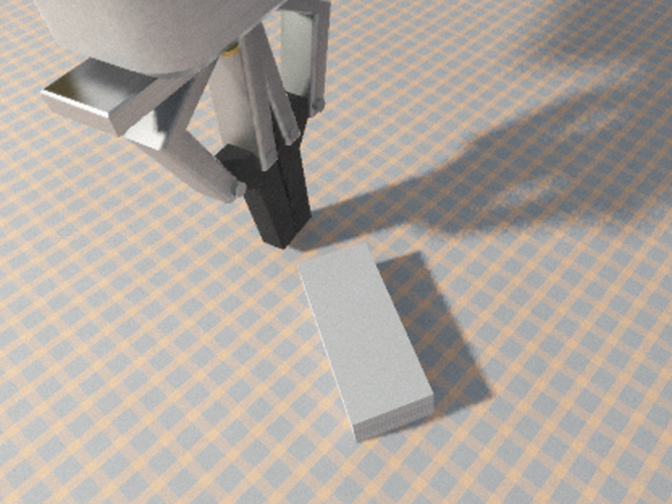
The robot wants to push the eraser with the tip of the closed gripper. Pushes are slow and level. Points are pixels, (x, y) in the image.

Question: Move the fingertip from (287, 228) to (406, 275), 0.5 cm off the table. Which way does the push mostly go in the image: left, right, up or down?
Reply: right

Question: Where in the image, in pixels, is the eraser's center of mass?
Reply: (361, 334)

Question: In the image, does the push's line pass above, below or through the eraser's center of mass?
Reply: Above it

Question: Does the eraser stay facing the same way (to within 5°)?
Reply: No.
